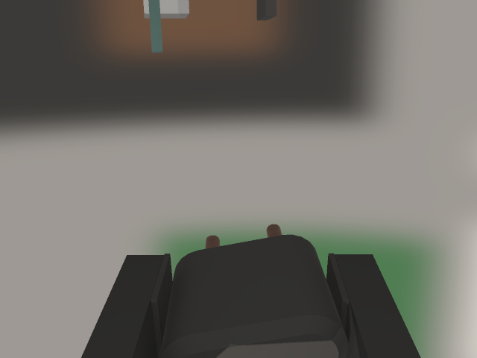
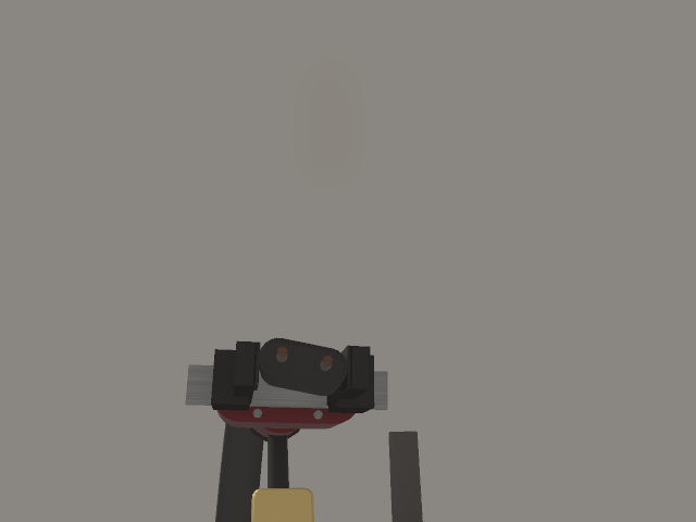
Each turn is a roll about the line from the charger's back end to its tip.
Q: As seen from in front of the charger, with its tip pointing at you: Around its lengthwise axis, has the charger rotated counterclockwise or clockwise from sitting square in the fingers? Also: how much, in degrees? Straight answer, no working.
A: Clockwise, 9.8 deg
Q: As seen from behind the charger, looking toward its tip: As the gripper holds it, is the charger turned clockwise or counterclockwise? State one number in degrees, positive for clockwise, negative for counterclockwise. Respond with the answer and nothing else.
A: -9.8
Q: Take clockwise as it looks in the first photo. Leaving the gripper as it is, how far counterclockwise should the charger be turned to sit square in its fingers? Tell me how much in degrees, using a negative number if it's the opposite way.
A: -9.8
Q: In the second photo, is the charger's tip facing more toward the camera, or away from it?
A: Toward
